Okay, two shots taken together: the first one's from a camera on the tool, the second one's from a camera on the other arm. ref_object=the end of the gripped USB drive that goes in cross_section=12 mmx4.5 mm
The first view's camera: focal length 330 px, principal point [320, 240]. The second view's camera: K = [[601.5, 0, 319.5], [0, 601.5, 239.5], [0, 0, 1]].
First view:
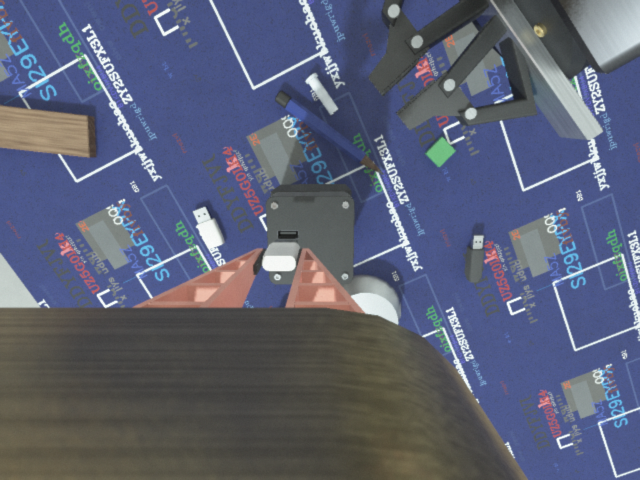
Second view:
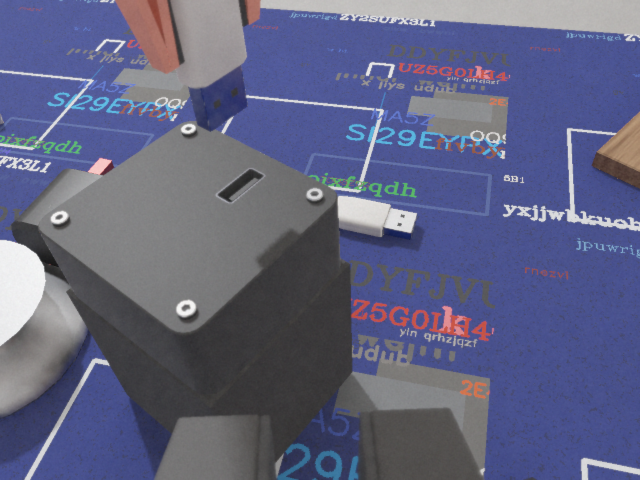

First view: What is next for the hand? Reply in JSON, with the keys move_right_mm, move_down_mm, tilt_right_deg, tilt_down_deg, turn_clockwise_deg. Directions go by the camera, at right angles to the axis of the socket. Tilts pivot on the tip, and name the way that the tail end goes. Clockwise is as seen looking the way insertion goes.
{"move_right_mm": -1.3, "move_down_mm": 0.2, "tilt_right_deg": 0, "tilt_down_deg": 0, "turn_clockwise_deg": -1}
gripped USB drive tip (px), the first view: [286, 243]
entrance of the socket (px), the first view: [288, 234]
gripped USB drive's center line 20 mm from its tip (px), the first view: [282, 253]
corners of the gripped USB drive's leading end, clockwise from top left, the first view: [275, 239], [297, 239], [297, 247], [275, 247]
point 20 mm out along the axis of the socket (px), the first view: [284, 242]
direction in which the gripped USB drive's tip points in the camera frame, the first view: [0.00, -0.24, 0.97]
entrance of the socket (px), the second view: [240, 185]
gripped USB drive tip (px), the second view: [223, 116]
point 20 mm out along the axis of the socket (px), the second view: [228, 120]
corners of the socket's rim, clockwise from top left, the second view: [216, 195], [250, 168], [264, 175], [230, 203]
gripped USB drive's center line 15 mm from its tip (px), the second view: [210, 56]
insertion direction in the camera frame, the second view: [0.05, 0.67, 0.74]
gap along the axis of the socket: 22 mm
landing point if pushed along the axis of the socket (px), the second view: [237, 188]
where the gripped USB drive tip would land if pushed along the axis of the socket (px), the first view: [290, 234]
